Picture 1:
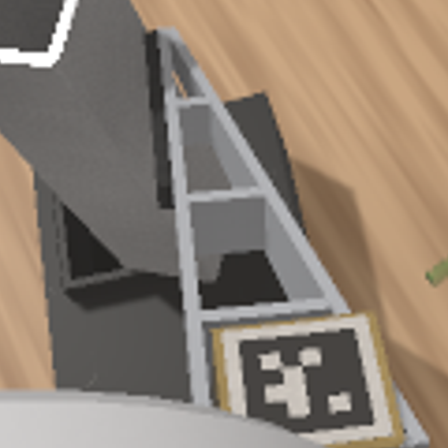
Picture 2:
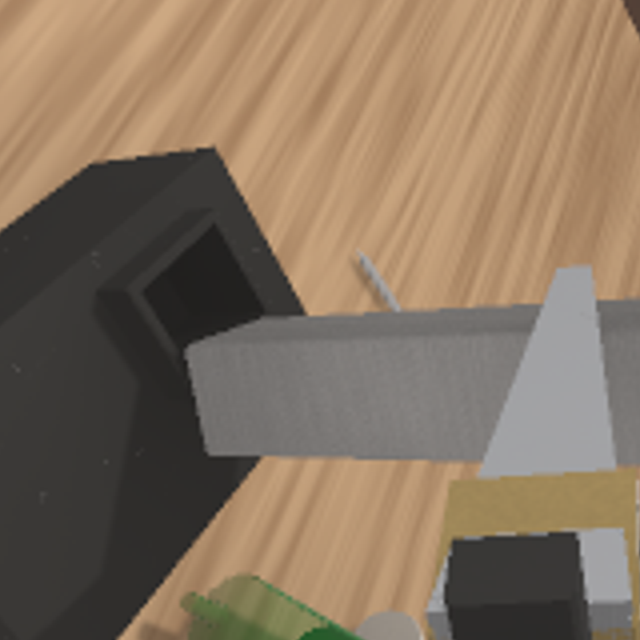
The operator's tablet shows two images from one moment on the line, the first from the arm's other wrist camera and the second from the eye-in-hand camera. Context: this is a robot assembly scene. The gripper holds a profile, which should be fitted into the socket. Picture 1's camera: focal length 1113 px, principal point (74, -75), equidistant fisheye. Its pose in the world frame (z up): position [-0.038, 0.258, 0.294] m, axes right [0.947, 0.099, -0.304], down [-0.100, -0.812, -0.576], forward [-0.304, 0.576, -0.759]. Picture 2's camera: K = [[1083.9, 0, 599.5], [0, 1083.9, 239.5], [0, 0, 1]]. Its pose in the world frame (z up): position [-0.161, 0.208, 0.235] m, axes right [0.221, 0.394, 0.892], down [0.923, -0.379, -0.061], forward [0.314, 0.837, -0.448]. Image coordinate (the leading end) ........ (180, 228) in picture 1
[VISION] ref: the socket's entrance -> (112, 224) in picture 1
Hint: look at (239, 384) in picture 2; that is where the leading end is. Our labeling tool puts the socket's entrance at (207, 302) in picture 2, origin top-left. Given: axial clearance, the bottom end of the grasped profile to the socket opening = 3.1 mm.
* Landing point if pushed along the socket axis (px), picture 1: (183, 233)
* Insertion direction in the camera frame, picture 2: [-0.89, 0.06, 0.45]
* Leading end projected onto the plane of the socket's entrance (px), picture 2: (226, 384)

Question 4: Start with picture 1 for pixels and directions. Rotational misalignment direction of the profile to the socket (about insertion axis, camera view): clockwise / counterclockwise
clockwise

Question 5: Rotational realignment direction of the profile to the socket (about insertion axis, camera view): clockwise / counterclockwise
counterclockwise

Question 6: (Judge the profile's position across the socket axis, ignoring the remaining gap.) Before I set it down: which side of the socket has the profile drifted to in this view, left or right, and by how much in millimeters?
Right, 14.9 millimeters

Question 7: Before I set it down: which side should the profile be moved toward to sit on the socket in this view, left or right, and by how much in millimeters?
Left, 14.9 millimeters

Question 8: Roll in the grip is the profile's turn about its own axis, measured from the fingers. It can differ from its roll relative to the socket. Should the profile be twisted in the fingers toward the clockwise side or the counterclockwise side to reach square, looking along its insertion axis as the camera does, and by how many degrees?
the counterclockwise side, 20 degrees

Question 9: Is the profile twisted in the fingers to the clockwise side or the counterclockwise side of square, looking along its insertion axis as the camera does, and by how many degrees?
the clockwise side, 20 degrees
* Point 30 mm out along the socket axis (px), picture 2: (339, 296)
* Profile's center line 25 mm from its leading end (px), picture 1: (146, 182)
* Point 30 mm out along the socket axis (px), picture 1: (67, 167)
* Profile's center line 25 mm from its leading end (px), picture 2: (346, 382)
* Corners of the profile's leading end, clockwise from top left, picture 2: (184, 346), (267, 316), (288, 419), (207, 457)

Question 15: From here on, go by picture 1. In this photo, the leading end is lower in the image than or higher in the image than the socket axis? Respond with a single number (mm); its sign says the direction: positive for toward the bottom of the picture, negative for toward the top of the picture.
4.1

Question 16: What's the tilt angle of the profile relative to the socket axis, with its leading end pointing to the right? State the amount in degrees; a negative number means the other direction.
1

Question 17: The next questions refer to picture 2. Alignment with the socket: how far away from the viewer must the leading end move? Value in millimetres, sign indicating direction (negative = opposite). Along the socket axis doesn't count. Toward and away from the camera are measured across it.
-4.4
